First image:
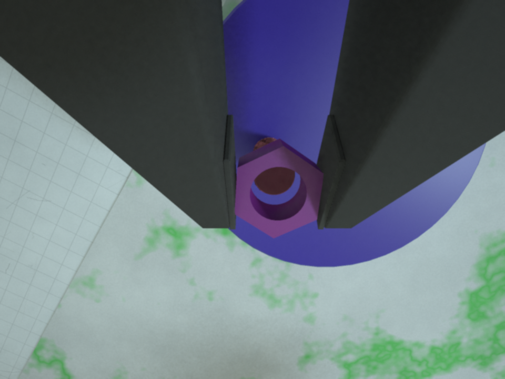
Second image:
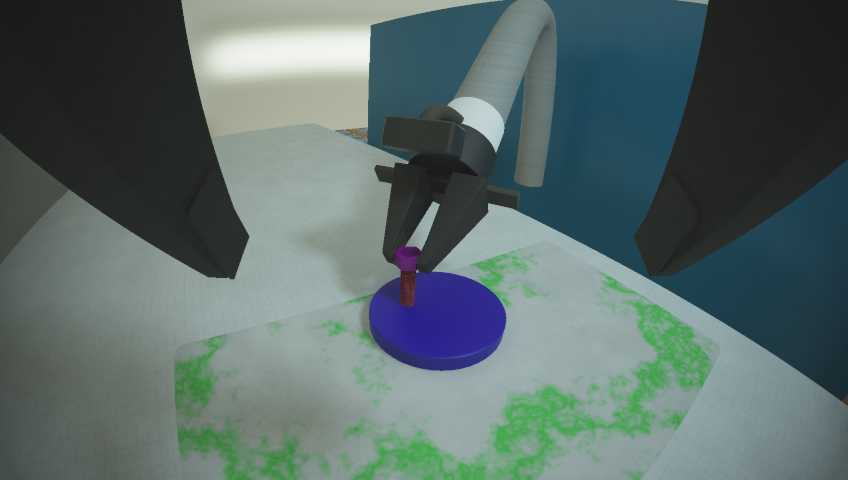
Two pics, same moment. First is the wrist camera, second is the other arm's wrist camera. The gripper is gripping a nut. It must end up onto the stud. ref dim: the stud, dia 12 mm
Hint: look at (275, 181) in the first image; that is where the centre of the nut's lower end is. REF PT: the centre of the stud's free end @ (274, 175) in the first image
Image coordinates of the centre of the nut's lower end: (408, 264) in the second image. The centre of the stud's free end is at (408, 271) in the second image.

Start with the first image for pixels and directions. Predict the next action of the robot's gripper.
It's lined up and straight, so guide it straight on.
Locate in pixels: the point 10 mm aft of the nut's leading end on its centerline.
(278, 194)
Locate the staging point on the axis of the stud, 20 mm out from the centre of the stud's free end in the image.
(280, 201)
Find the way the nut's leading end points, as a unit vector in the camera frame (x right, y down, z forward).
[0.00, -0.32, 0.95]
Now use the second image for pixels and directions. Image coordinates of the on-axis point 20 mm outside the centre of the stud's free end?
(409, 248)
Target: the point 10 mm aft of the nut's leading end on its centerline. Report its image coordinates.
(408, 252)
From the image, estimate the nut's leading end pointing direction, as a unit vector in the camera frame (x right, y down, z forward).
[-0.05, 0.89, 0.46]
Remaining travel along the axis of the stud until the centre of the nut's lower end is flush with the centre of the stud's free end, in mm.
6.0 mm
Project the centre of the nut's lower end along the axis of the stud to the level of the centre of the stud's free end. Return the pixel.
(408, 271)
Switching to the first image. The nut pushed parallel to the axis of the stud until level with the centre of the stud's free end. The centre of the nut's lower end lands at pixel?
(273, 174)
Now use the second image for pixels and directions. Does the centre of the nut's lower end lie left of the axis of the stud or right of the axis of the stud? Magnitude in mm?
0.1 mm left
